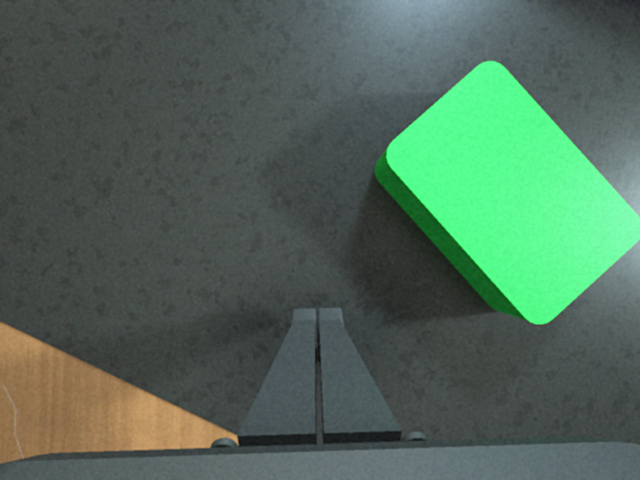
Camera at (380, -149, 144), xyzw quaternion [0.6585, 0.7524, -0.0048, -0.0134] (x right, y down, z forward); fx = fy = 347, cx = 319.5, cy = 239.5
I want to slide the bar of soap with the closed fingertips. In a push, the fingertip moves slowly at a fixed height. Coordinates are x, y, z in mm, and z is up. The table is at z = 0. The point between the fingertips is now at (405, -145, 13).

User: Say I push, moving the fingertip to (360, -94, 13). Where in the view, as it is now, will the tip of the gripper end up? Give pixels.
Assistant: (464, 216)

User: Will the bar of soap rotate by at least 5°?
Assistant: No
